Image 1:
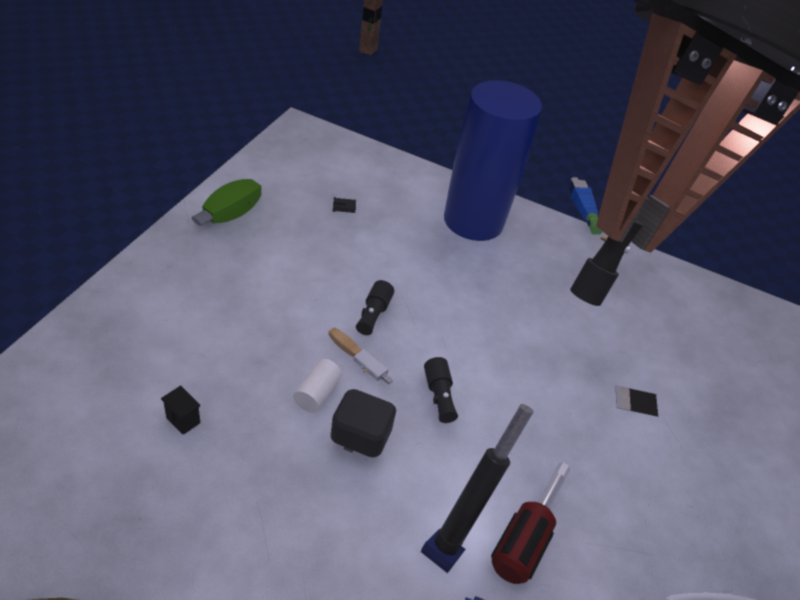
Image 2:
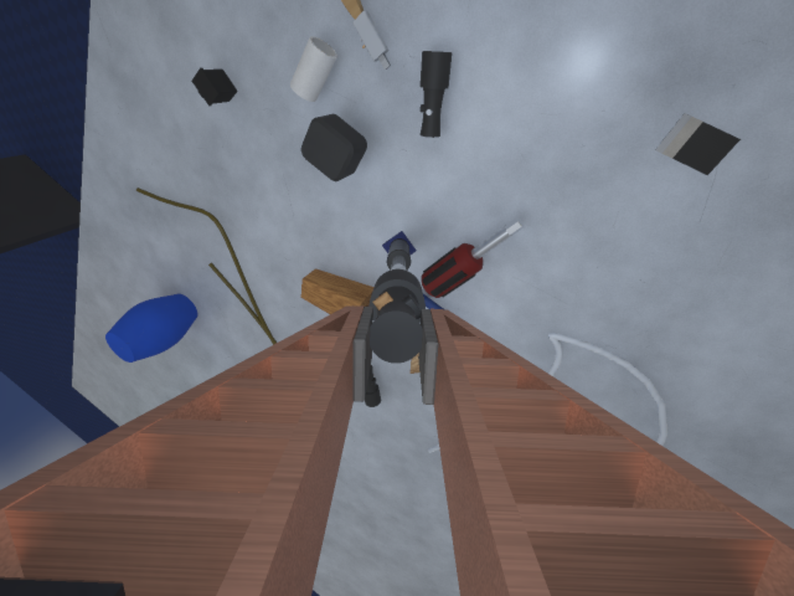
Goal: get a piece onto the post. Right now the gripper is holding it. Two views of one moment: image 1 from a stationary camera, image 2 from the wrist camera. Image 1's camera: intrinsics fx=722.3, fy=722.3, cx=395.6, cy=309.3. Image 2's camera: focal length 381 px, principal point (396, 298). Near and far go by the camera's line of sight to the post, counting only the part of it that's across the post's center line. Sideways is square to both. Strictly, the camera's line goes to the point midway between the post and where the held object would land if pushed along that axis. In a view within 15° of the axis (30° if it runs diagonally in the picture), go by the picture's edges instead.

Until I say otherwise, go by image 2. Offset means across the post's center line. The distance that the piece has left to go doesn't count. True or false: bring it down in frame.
True

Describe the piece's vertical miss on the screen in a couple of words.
Too far up
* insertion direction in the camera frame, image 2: [0.01, -0.25, 0.97]
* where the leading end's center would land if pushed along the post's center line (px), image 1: (522, 403)
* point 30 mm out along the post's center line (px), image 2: (398, 283)
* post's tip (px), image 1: (526, 408)
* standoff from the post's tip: 69 mm
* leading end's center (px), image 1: (585, 297)
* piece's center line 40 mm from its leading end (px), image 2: (396, 329)
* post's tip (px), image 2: (398, 271)
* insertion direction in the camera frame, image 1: [-0.40, 0.84, 0.36]
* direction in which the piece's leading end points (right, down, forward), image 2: [0.01, -0.25, 0.97]
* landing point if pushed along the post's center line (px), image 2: (398, 262)
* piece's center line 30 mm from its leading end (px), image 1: (614, 246)
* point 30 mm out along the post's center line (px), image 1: (553, 363)
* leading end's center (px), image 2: (397, 293)
